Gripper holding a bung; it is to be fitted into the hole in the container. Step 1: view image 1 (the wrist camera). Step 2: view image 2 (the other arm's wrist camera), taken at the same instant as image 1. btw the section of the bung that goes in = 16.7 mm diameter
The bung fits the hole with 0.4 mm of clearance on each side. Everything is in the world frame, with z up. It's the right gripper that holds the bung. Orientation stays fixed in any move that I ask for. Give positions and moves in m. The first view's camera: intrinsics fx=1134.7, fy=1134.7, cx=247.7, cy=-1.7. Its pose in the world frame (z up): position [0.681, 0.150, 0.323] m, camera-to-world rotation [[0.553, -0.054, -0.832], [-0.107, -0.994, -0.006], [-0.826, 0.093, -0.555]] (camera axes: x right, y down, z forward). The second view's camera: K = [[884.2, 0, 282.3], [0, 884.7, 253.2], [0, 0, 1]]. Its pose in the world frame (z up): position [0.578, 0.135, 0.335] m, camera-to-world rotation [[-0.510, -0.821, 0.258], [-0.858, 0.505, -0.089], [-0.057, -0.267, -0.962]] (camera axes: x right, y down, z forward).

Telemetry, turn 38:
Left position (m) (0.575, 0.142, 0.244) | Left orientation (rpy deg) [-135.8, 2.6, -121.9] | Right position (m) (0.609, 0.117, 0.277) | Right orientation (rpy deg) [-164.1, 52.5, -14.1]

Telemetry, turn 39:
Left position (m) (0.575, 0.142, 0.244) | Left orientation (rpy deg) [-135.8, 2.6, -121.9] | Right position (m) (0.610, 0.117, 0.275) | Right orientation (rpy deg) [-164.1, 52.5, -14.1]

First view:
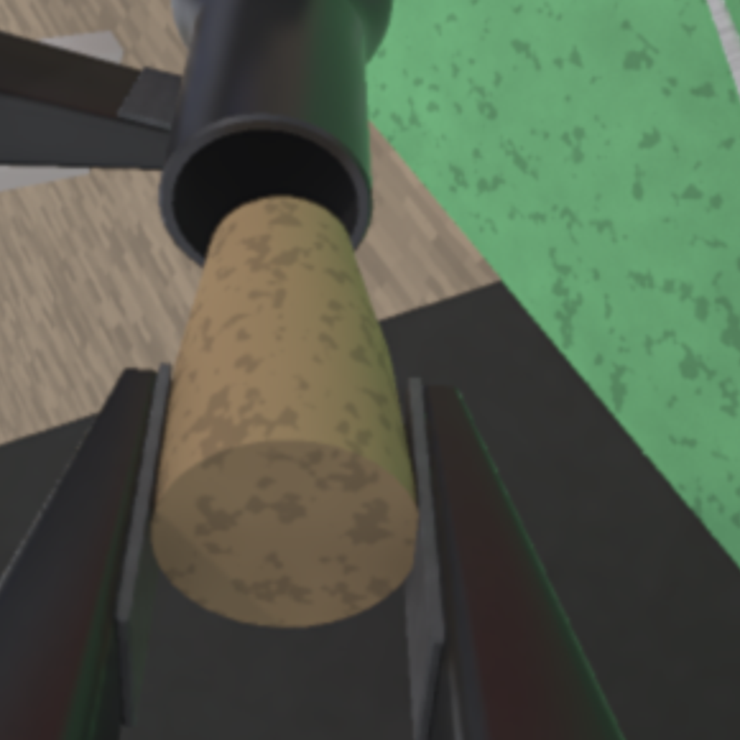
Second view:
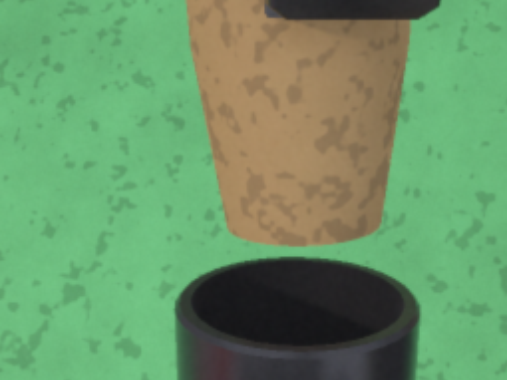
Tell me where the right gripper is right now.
(0.610, 0.117, 0.275)
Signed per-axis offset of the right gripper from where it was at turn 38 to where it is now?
(0.001, 0.000, -0.002)
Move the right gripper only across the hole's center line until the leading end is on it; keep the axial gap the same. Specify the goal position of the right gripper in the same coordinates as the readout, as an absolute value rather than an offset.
(0.609, 0.118, 0.276)
